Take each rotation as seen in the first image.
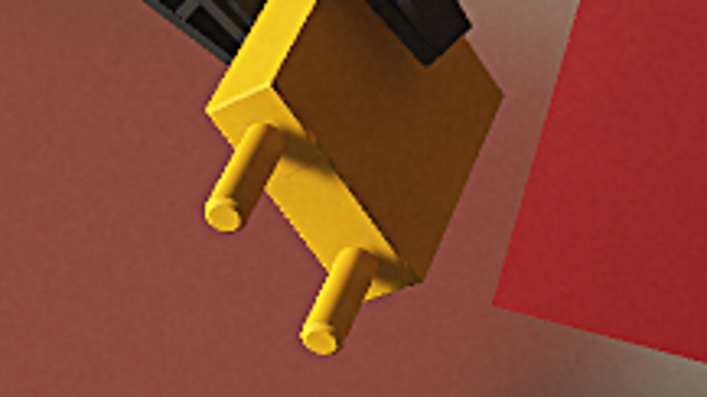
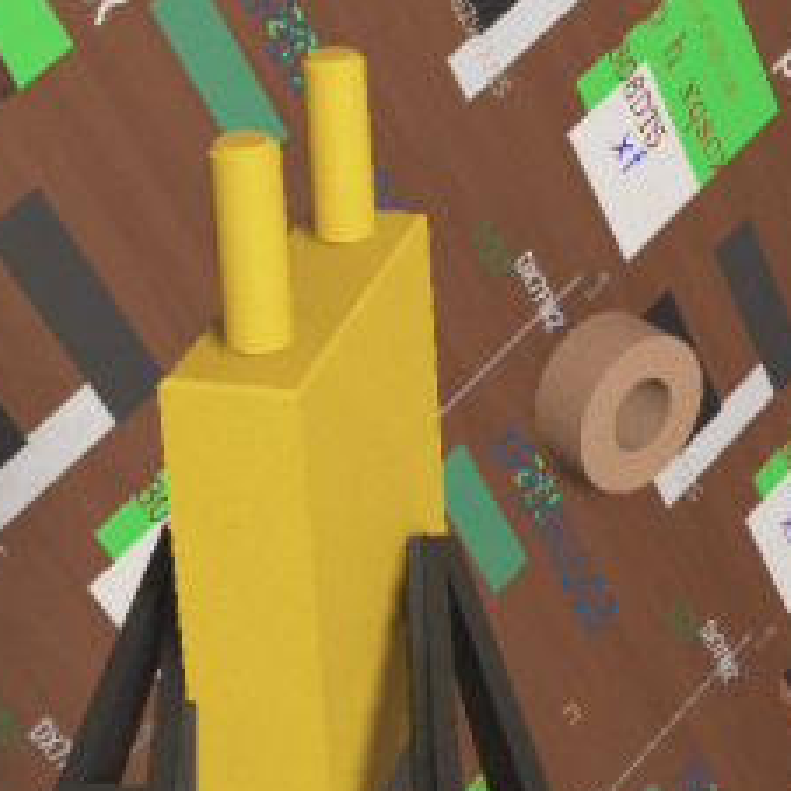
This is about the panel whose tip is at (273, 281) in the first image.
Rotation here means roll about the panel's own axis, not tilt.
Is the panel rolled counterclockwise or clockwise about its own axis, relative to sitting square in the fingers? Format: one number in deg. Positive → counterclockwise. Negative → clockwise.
-18
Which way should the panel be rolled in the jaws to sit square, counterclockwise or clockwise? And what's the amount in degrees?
18° counterclockwise
